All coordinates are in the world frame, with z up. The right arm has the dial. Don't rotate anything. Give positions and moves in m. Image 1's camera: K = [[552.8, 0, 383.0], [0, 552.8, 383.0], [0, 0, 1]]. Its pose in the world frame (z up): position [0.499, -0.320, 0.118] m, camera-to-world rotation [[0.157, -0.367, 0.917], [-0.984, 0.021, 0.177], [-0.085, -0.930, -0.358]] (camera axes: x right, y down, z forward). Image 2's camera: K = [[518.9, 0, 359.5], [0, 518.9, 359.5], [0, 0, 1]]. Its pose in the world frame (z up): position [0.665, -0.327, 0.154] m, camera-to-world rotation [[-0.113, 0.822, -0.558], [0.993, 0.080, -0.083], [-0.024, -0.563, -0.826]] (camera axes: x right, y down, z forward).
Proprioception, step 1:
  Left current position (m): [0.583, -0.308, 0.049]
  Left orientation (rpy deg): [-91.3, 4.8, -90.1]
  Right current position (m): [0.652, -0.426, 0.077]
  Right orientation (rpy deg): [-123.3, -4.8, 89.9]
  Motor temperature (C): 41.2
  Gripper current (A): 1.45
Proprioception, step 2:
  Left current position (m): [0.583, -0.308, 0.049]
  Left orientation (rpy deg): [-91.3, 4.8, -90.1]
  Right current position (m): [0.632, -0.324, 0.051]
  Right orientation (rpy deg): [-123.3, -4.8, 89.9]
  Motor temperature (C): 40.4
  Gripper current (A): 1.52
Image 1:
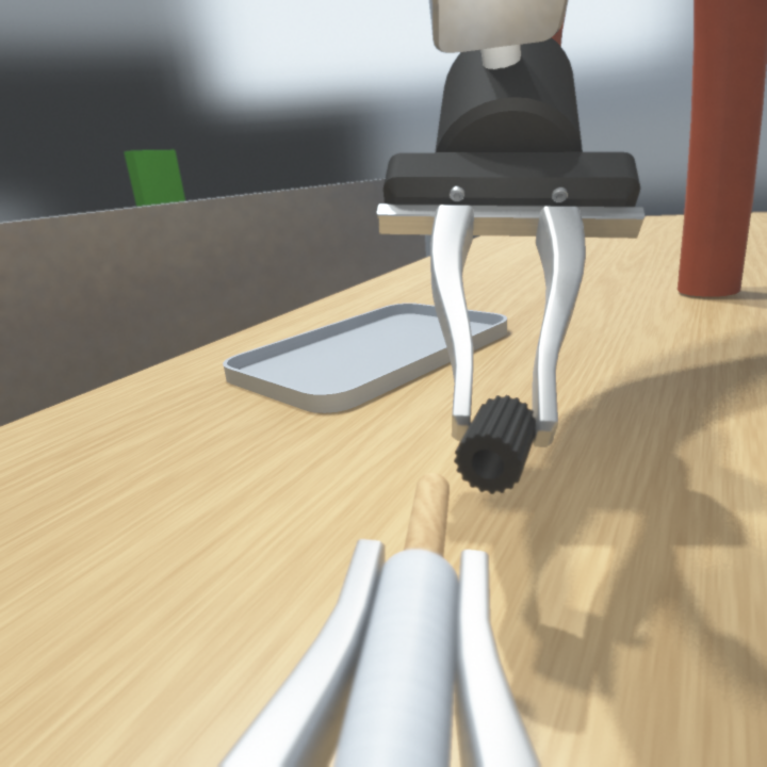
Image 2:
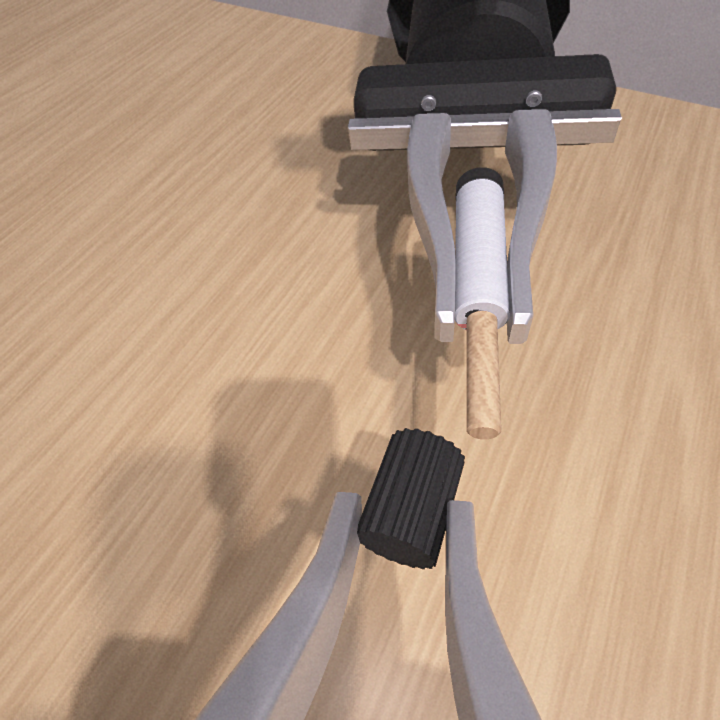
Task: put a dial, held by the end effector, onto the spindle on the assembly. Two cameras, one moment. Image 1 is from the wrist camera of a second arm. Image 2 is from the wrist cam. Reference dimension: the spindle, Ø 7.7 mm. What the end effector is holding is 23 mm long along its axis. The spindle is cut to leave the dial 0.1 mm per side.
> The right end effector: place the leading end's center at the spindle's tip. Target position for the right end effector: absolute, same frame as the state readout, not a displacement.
[0.626, -0.311, 0.049]

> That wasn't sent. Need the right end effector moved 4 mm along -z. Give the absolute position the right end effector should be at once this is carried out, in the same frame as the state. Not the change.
[0.632, -0.324, 0.047]
